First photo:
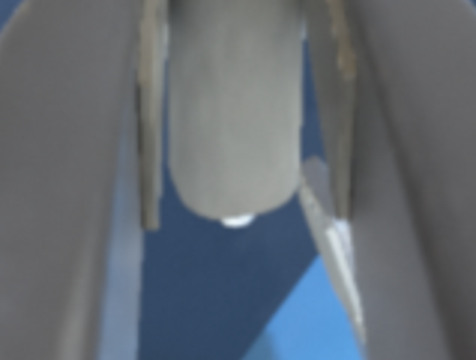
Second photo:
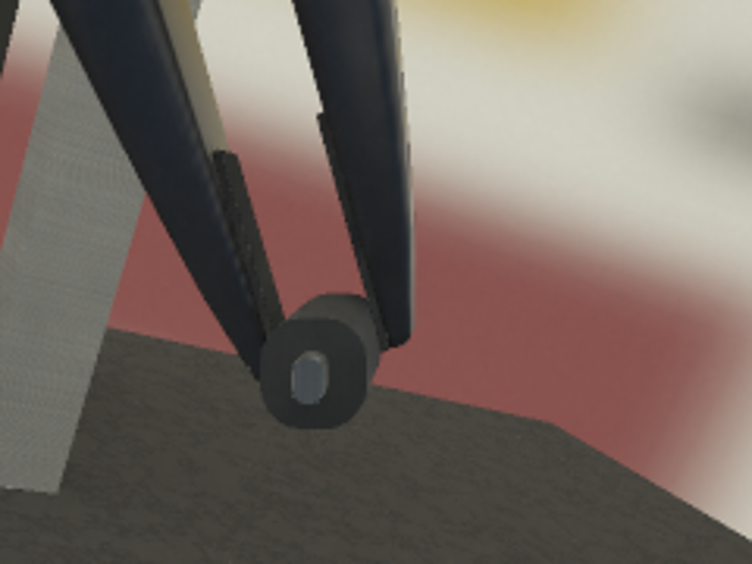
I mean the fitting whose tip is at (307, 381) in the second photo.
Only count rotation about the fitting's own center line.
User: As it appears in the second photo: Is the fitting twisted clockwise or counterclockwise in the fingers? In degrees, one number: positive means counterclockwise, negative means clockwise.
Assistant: -16.8

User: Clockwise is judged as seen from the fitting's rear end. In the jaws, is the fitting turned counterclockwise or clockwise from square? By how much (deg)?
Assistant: counterclockwise, 16.8°

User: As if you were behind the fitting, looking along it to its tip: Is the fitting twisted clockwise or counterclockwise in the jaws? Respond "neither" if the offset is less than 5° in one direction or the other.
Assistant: counterclockwise

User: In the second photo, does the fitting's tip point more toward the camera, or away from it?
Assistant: toward

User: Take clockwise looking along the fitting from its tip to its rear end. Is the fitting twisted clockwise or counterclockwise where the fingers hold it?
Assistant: clockwise
